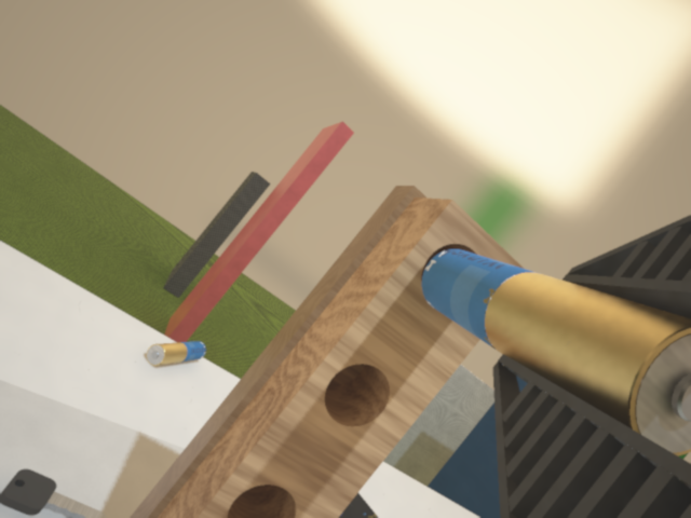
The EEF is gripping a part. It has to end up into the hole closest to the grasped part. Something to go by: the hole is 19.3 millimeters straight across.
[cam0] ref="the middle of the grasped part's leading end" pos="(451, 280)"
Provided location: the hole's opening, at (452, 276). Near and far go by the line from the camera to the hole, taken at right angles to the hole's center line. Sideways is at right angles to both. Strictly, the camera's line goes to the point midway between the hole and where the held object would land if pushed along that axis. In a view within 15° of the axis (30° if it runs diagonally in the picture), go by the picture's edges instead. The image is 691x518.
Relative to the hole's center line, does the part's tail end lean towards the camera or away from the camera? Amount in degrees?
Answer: 0°
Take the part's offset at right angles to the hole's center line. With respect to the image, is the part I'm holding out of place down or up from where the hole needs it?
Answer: down
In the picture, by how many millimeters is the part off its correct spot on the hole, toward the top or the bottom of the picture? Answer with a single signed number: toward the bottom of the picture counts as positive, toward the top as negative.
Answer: +1.2 mm
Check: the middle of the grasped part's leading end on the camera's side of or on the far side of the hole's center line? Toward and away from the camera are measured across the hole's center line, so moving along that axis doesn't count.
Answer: Camera's side
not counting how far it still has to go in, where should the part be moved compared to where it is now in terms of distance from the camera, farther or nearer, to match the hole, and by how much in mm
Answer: farther, 0.7 mm
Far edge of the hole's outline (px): (479, 289)
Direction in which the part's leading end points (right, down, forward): [-0.23, -0.18, 0.96]
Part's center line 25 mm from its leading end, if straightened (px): (504, 305)
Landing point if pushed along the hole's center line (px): (448, 279)
